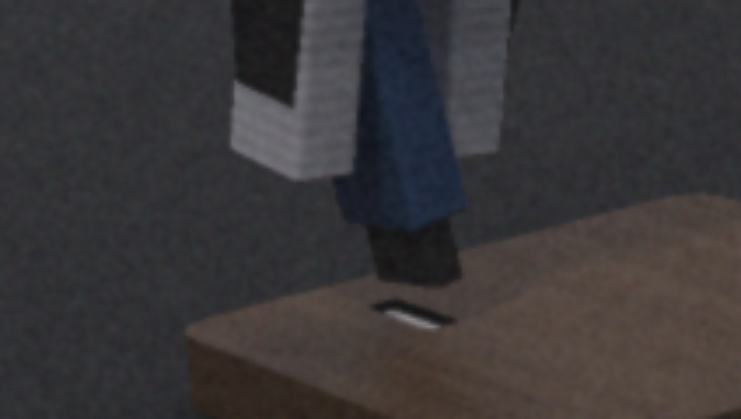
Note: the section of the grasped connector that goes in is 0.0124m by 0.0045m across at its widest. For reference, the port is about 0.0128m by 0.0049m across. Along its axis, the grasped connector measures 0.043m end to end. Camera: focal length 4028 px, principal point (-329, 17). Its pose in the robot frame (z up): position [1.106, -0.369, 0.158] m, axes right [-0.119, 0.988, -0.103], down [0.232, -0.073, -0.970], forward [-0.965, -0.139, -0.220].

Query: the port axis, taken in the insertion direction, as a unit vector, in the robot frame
[0.00, 0.00, -1.00]
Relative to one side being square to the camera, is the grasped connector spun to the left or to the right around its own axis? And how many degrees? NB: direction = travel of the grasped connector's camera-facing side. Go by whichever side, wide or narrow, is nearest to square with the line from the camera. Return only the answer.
Right, 33.0°
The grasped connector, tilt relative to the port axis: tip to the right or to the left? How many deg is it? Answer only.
Right, 9.7°
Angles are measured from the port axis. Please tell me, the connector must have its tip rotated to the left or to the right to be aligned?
To the left.
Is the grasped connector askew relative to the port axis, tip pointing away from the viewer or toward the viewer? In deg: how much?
Toward, 2.9°
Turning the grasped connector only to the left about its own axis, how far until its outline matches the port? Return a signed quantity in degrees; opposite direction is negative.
0.0
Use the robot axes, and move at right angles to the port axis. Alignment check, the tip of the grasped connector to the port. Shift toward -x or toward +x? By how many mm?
-x, 1.9 mm
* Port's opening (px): (412, 313)
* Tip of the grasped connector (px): (420, 279)
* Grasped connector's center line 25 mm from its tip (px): (371, 77)
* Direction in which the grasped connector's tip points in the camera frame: [0.26, 0.96, 0.14]
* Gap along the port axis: 4.8 mm
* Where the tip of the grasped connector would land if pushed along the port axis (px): (423, 318)
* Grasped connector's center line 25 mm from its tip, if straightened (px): (407, 75)
